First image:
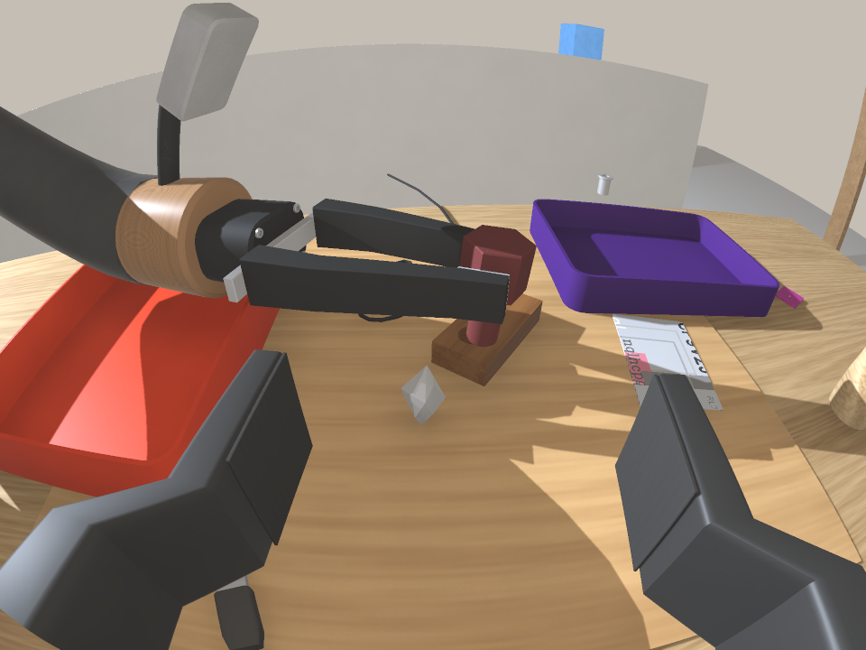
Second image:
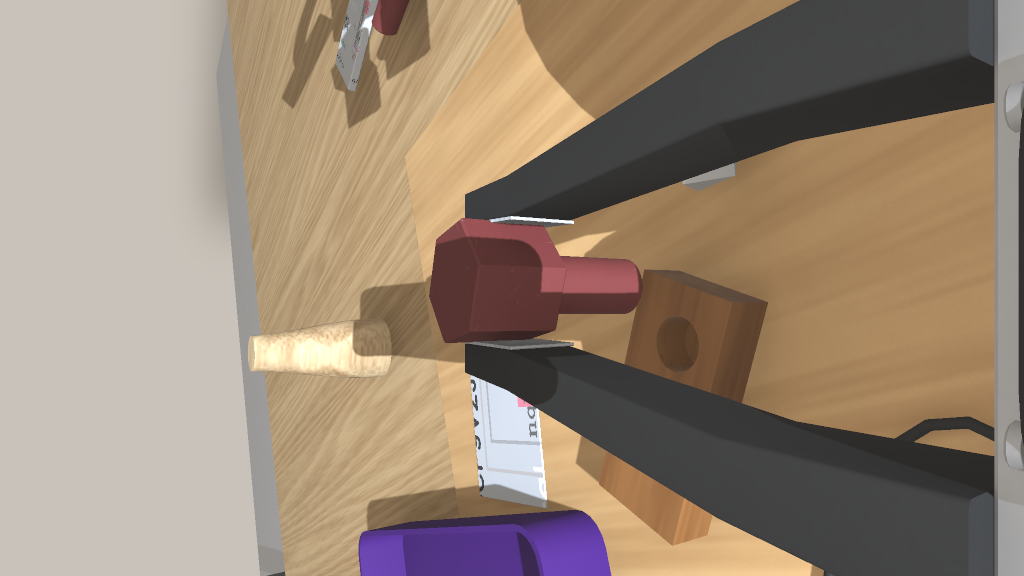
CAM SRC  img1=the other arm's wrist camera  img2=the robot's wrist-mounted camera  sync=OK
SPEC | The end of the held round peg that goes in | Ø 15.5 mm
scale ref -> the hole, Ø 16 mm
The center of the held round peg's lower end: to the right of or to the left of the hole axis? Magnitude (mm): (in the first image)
Right, 5 mm
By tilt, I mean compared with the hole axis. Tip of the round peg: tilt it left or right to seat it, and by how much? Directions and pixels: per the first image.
Right by 4°
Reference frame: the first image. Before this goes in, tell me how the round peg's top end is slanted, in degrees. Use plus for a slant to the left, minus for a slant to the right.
-4°
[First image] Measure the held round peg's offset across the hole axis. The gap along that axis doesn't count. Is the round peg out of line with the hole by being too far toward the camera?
Yes
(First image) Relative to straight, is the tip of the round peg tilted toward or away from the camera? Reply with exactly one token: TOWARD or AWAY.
AWAY
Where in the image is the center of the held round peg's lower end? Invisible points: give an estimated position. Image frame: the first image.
[481, 337]
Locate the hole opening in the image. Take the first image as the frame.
[472, 335]
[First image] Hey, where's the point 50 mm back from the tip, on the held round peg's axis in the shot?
[499, 248]
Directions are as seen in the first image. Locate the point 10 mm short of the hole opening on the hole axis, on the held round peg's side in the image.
[473, 319]
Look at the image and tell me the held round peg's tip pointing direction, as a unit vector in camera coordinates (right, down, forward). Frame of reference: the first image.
[-0.09, 0.78, 0.62]
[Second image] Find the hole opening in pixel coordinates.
[676, 344]
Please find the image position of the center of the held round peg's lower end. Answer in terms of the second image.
[626, 286]
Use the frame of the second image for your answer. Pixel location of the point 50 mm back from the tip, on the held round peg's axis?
[466, 282]
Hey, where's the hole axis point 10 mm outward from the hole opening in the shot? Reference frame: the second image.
[651, 345]
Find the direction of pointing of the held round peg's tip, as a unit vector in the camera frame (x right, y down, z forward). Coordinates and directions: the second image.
[0.88, 0.02, 0.48]
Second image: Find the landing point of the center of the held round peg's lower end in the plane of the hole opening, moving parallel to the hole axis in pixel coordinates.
[657, 286]
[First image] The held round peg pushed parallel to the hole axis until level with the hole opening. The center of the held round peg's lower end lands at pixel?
[479, 356]
